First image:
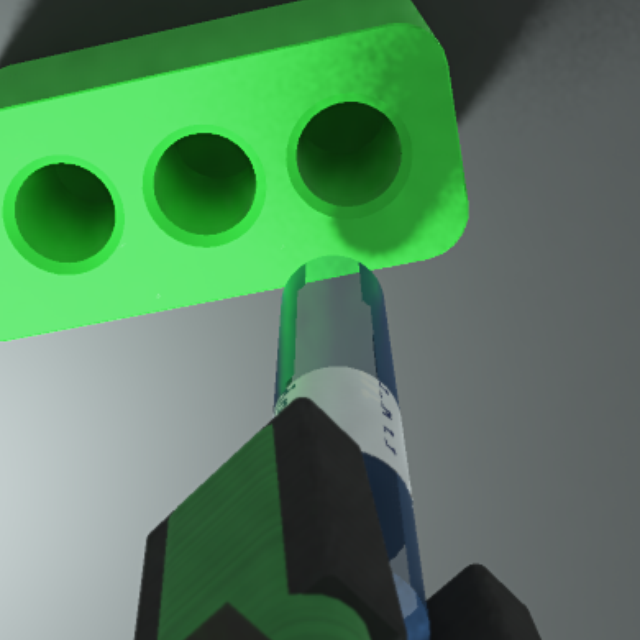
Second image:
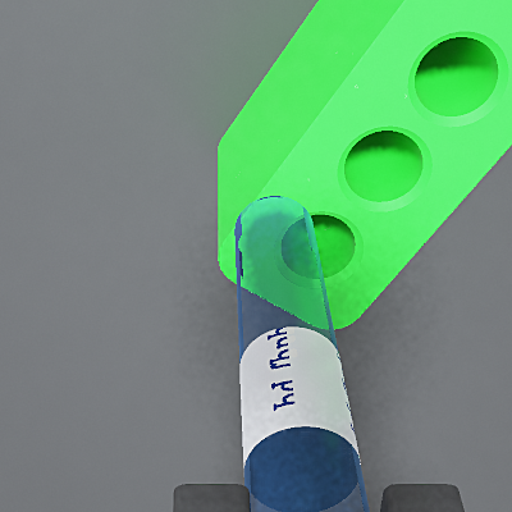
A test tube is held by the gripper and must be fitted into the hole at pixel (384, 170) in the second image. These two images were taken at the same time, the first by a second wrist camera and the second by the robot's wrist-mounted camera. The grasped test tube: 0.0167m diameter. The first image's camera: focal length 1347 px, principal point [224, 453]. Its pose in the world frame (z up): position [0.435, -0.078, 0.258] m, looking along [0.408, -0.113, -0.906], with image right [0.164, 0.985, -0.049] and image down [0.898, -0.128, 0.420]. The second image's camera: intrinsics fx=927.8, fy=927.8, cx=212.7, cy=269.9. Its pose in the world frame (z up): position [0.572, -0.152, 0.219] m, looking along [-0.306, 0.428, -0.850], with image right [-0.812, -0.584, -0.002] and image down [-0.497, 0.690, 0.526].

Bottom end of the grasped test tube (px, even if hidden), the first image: [332, 302]
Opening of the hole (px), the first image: [204, 187]
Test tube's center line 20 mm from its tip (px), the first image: [333, 347]
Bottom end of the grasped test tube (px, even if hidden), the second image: [273, 229]
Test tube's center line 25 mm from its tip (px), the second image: [281, 292]
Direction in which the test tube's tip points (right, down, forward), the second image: [0.00, -0.51, 0.86]
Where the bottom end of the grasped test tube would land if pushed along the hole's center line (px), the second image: [269, 191]
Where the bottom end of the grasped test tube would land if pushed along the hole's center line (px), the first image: [330, 270]
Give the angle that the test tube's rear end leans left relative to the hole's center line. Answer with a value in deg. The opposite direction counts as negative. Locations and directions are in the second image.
-0.3
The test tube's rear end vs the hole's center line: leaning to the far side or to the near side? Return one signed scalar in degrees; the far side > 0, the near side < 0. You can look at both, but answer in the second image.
-0.9
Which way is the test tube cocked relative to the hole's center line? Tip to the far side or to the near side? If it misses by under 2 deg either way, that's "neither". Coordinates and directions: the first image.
neither
